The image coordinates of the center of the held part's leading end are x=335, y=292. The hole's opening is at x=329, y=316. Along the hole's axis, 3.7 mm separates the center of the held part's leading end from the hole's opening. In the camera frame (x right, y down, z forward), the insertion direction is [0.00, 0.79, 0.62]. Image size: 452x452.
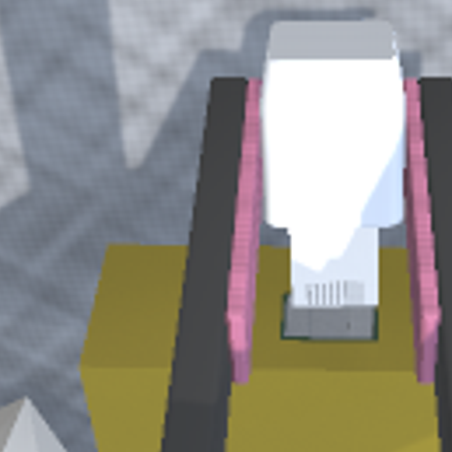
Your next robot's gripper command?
Swing the held part's back end 14° to the near side, pivoting on its tip. Shift the held part 1 mm left and 1 mm to the near side. Then push it straight in.
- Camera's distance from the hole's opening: 15.9 cm
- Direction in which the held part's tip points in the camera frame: [0.01, 0.91, 0.42]
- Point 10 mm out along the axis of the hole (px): x=329, y=268
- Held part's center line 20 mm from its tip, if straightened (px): x=335, y=189
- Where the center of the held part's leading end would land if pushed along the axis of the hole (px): x=335, y=309
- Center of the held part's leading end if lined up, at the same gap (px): x=329, y=299
